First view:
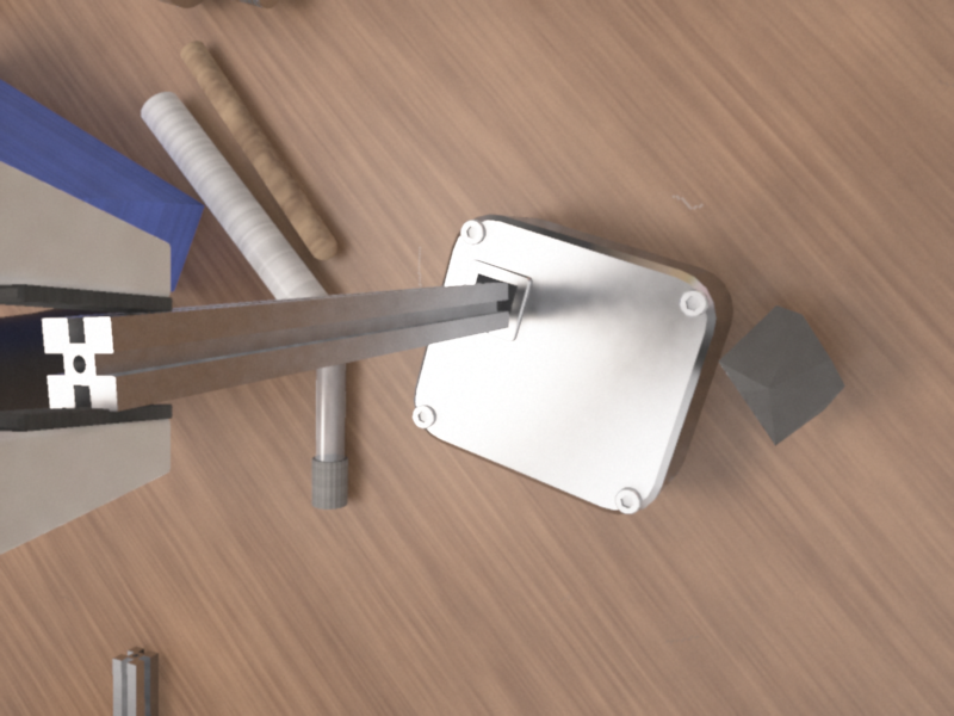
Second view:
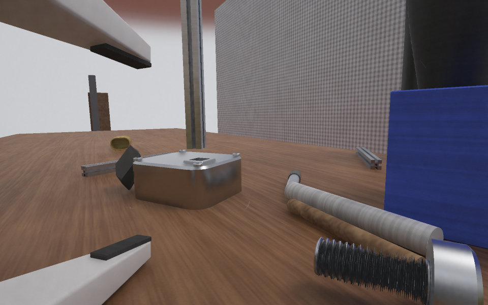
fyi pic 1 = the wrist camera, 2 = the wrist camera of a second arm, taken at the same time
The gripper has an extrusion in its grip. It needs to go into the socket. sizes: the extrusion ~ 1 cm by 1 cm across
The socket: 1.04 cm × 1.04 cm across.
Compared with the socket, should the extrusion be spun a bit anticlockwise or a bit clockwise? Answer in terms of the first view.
clockwise
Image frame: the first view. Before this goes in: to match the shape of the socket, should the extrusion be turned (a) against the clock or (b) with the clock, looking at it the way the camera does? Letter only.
b
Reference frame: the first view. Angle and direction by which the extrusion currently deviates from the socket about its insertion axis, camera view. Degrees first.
19° counterclockwise
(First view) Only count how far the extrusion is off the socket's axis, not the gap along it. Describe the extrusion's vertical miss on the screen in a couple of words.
Too far down
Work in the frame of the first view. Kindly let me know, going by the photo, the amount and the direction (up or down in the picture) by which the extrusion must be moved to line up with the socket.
Up, 1.1 mm
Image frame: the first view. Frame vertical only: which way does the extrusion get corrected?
Toward the top
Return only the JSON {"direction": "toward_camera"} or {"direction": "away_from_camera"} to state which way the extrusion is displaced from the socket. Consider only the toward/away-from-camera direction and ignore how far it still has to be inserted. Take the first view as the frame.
{"direction": "toward_camera"}
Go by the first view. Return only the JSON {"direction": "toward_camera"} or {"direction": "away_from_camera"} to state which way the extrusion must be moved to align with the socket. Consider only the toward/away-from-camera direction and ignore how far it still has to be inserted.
{"direction": "away_from_camera"}
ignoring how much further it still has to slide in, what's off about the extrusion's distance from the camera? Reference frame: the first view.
it's too close
